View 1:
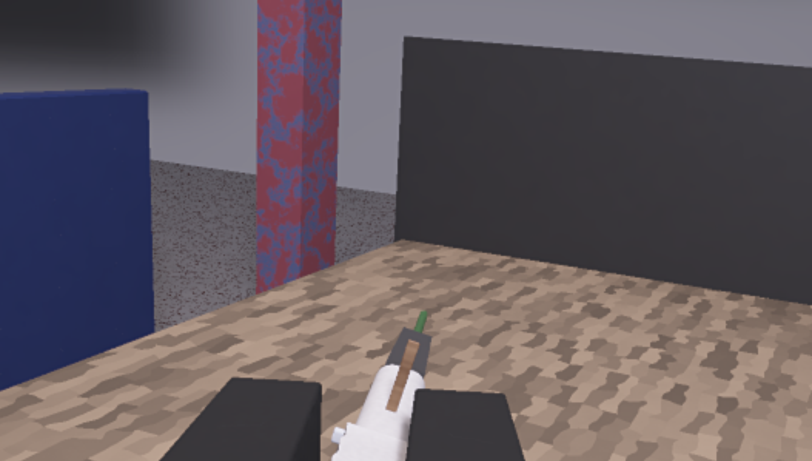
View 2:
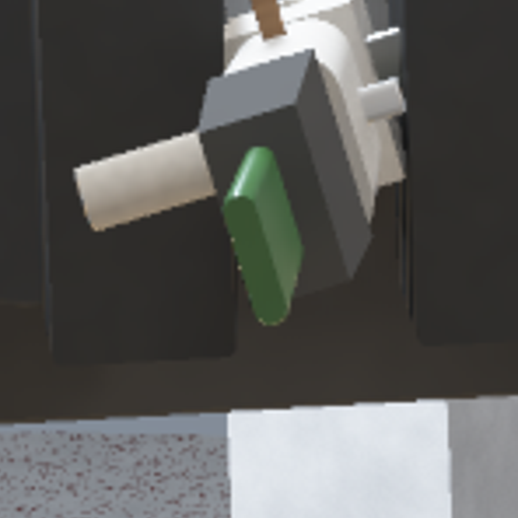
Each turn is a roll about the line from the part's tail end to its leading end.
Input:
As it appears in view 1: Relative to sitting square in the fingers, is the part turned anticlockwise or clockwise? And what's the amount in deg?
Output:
14.8° clockwise

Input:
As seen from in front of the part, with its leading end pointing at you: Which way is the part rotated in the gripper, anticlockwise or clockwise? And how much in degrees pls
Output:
14.8° anticlockwise

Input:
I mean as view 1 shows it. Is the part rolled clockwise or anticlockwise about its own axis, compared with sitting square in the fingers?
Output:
clockwise
